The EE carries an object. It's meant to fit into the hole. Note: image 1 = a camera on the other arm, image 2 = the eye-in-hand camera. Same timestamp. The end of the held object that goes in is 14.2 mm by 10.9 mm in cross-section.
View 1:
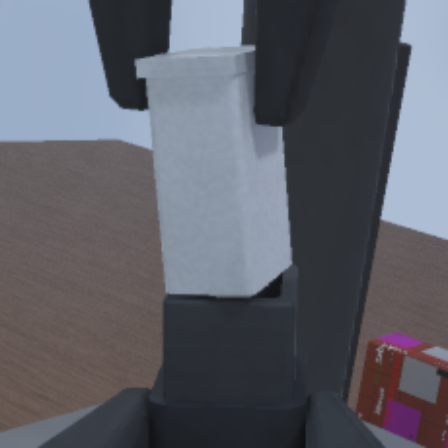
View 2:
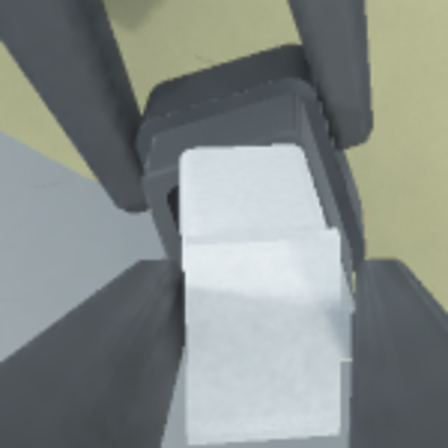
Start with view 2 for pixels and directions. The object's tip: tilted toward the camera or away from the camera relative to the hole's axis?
away
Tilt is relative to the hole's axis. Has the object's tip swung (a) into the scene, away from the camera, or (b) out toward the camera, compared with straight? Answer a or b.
a
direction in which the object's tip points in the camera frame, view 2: [-0.19, -0.18, 0.97]
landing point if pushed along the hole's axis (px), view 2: x=243, y=218
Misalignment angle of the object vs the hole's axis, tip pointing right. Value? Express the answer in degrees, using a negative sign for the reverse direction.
-5
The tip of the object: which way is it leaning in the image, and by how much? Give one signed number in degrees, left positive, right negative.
5°
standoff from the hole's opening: 0.8 mm
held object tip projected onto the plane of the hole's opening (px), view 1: x=231, y=285
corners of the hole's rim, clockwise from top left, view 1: x=193, y=263, x=283, y=266, x=280, y=298, x=179, y=296
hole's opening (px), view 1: x=234, y=280
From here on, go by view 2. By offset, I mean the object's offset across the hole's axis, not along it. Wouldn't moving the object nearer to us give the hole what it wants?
No
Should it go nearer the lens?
No
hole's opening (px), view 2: x=249, y=244
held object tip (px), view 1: x=231, y=279
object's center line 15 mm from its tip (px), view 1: x=220, y=152
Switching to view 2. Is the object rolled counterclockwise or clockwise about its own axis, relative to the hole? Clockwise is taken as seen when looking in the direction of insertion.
clockwise
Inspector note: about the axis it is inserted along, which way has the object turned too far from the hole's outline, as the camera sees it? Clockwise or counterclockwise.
clockwise
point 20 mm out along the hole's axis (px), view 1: x=237, y=113
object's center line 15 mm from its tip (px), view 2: x=253, y=284
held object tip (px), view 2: x=242, y=221
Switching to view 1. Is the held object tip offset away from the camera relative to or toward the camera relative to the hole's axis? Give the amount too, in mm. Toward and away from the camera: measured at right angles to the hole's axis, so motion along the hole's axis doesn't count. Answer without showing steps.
2.5 mm toward
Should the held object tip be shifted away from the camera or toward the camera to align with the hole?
away
